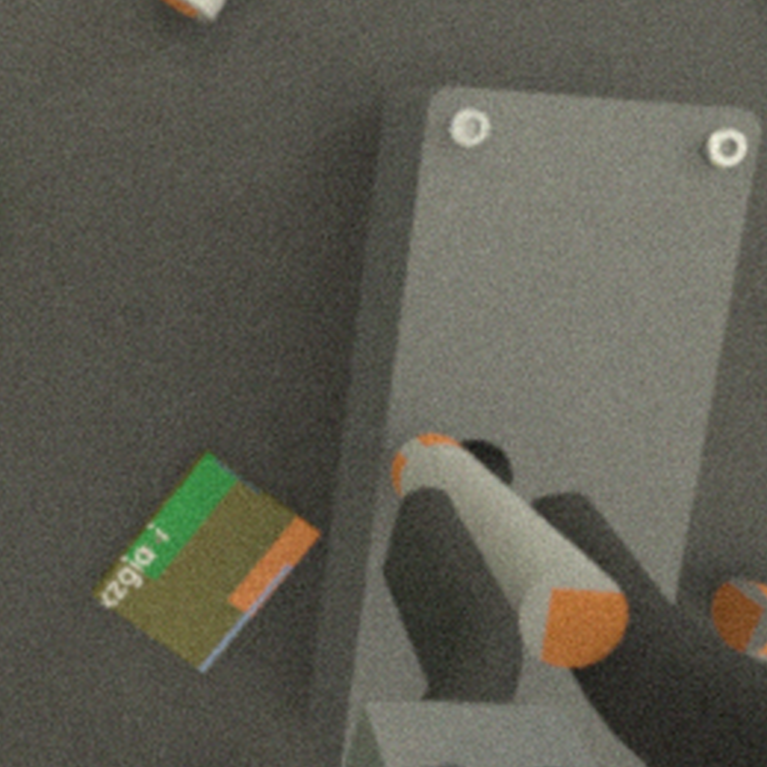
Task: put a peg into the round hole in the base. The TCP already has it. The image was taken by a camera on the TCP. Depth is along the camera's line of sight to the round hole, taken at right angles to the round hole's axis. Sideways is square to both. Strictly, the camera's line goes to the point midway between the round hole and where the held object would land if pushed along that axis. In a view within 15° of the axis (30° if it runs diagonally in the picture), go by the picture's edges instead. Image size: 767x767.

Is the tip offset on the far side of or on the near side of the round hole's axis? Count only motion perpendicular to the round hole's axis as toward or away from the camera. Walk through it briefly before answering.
Tip at (430, 471), round hole at (472, 478)
Gap along the axis ≈ 0.9 mm
Pushed straight in, it lands at (427, 468)
Its miss has a component of 37.7 px to the near side
Scale that way ≈ 6.4 px/mm
Offset = 37.7 / 6.4 = 5.9 mm
So: Near side
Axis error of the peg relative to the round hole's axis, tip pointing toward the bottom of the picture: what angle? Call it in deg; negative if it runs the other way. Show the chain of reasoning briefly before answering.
Tip at (430, 471)
30 mm back along its center line: (552, 596)
If it were straight, that would be at (552, 596)
The difference has a component of 0.0 px toward the bottom of the picture
At about 9.22 px/mm, that's 0.0 / 9.22 = 0.0 mm
Its tail end leans asin(0.0 / 30) = 0° that way
So: 0
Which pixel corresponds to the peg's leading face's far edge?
(455, 496)
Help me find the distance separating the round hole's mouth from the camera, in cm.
13.7 cm
